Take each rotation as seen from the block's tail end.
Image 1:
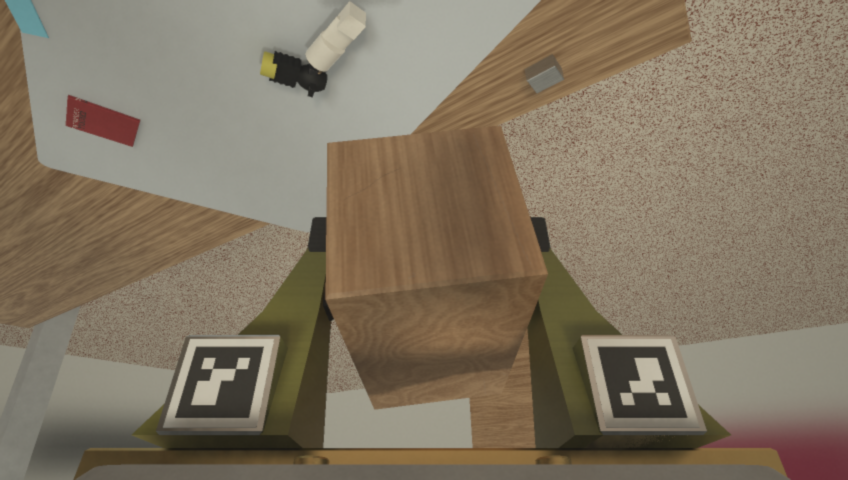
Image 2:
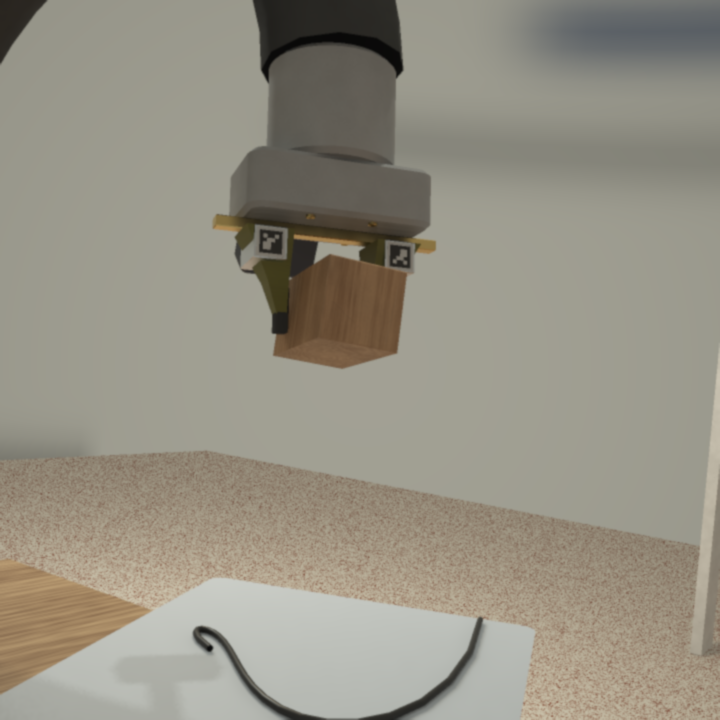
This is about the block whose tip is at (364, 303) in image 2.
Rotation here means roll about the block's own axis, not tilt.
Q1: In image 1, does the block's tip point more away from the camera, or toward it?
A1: Away
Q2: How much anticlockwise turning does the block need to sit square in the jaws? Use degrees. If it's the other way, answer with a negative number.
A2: -6.6
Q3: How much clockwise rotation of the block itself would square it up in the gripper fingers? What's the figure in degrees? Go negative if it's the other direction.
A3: 6.6
